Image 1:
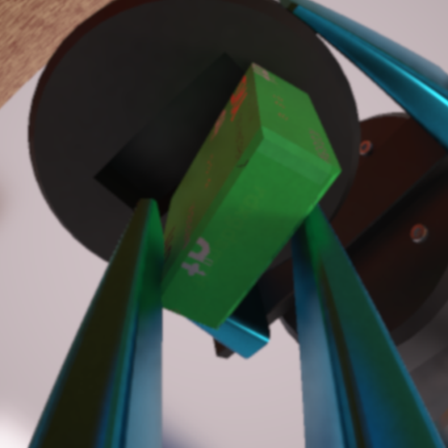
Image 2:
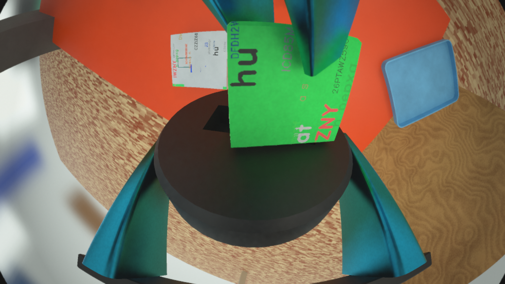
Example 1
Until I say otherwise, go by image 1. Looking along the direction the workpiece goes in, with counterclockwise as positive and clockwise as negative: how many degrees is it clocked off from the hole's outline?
18.0°
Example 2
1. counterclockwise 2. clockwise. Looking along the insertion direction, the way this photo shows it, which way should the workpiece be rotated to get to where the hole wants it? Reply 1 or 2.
2
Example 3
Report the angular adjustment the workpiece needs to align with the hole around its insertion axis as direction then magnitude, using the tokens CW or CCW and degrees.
CW 18.0
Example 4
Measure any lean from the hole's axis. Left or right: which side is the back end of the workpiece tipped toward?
Left
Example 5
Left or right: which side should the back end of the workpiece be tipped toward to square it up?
Right
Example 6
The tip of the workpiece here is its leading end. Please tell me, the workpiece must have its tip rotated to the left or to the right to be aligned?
To the left.
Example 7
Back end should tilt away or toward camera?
away
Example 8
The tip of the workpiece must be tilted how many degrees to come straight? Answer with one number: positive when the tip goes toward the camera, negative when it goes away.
+1.8°
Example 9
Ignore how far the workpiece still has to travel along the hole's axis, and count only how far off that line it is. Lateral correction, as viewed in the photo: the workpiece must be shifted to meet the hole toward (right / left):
Left
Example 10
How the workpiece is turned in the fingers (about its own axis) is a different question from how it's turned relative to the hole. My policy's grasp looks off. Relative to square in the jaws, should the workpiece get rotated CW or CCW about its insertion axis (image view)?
CCW
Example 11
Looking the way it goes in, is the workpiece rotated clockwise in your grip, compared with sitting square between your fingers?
Yes
